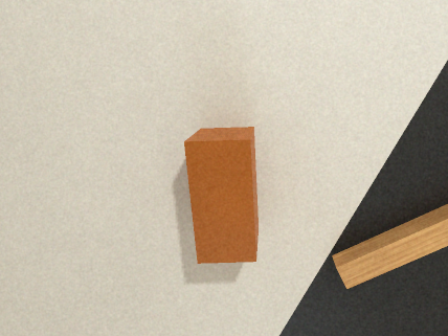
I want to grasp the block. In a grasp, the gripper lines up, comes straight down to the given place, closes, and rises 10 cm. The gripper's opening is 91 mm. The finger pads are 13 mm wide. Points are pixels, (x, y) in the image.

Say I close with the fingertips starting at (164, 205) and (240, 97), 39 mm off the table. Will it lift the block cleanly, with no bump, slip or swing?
No.
